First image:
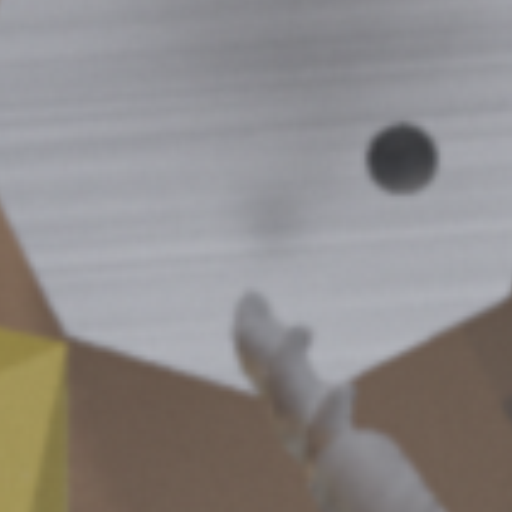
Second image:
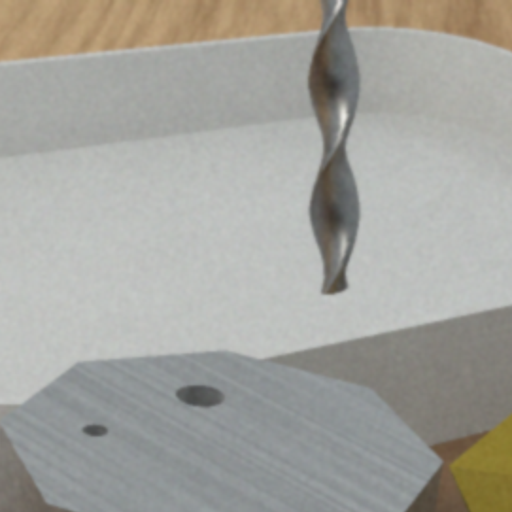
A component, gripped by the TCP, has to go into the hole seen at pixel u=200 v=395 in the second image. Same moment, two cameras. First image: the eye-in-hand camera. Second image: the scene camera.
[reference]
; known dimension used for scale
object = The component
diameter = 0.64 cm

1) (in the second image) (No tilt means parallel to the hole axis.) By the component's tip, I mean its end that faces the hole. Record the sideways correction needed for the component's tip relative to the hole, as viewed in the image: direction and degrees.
Left, 7°
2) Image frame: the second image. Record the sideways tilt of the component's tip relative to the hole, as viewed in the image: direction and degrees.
Right, 7°
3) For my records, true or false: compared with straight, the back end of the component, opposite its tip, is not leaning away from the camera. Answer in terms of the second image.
False
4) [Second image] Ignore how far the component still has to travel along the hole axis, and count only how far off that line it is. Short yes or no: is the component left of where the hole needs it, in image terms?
No
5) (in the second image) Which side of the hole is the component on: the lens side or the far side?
the lens side
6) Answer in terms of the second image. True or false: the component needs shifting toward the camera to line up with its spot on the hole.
False
